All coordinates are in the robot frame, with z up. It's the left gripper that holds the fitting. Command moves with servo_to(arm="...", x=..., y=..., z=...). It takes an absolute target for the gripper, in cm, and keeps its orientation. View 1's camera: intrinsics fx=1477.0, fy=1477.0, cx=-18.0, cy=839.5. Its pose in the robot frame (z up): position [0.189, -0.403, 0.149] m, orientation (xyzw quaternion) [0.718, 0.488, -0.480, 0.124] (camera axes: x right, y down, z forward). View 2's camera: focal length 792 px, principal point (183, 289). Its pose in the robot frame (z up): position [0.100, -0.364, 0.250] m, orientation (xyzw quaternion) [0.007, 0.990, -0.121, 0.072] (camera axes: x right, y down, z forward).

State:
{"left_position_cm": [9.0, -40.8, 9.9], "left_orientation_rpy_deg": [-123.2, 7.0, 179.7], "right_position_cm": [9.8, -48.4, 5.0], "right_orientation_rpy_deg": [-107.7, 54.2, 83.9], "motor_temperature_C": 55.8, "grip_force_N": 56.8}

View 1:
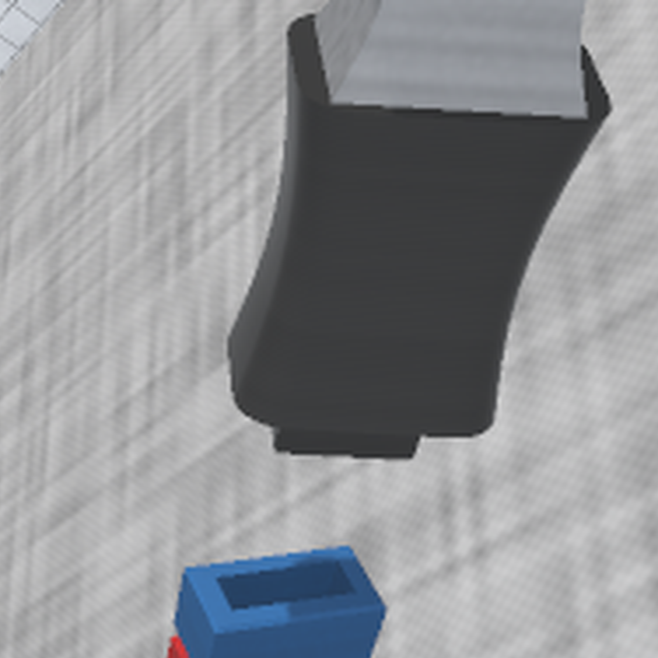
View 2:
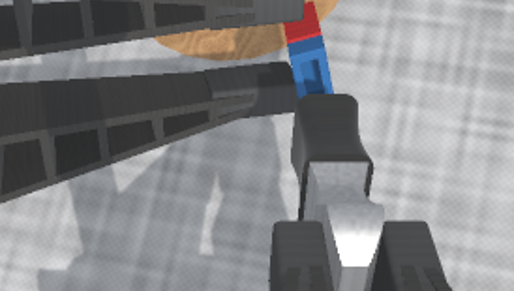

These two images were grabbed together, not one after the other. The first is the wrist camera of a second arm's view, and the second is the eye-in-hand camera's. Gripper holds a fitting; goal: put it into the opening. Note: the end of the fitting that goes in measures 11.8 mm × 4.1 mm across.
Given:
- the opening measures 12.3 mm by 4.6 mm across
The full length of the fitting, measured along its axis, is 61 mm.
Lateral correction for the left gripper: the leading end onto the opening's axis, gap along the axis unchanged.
servo_to(arm="left", x=9.0, y=-40.9, z=10.0)
